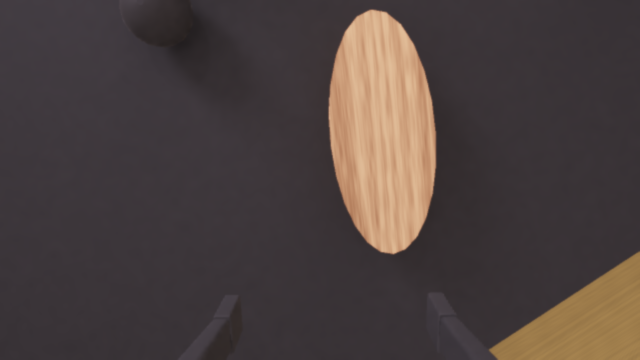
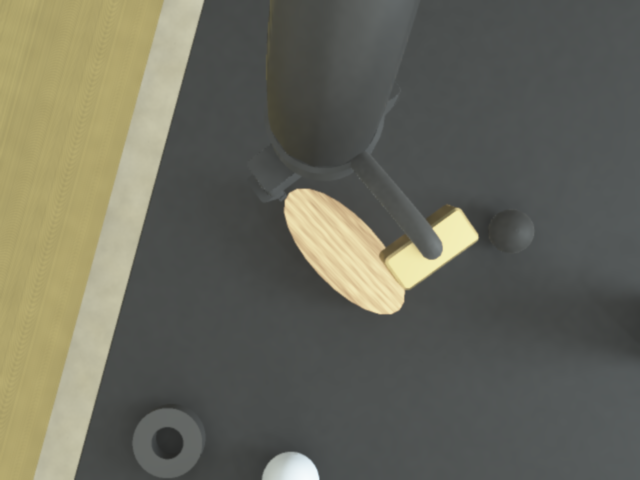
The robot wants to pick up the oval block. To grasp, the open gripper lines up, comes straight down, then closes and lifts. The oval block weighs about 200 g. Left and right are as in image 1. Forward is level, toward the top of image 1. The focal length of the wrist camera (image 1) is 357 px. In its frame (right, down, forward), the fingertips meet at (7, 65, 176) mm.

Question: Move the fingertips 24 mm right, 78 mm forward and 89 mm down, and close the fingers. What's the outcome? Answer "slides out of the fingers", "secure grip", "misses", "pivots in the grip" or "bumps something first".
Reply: secure grip
